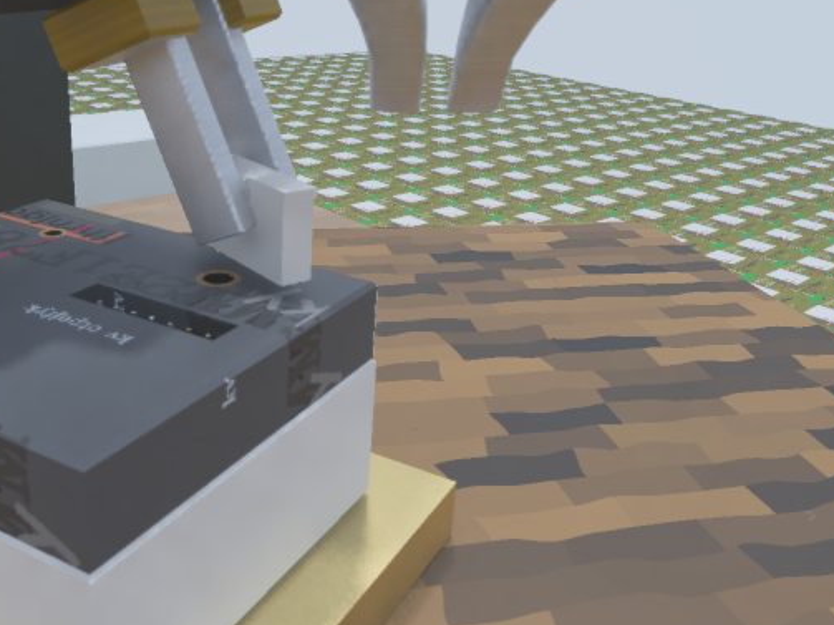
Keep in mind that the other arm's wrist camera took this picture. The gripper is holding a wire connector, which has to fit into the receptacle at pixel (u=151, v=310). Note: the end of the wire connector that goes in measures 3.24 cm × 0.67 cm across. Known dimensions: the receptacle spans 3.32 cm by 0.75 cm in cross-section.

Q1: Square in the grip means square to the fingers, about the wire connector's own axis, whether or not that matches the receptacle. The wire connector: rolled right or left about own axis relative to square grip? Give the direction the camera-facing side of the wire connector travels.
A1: Left
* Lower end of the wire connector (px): (249, 258)
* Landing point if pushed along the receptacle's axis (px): (249, 269)
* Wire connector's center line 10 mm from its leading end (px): (250, 211)
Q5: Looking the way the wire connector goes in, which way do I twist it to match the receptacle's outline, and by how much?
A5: Counterclockwise, 22°
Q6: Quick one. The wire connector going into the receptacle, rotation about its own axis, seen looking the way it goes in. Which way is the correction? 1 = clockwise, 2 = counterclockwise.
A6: 2
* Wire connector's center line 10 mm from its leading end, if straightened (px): (250, 211)
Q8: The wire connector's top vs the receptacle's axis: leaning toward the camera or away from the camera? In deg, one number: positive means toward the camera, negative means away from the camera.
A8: 0
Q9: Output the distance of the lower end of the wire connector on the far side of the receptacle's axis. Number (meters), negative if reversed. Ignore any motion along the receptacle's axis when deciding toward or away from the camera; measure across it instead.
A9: 0.0195
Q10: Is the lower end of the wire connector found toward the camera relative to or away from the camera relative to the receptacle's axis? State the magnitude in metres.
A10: 0.0195 m away
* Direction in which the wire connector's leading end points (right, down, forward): [-0.05, 0.94, 0.33]
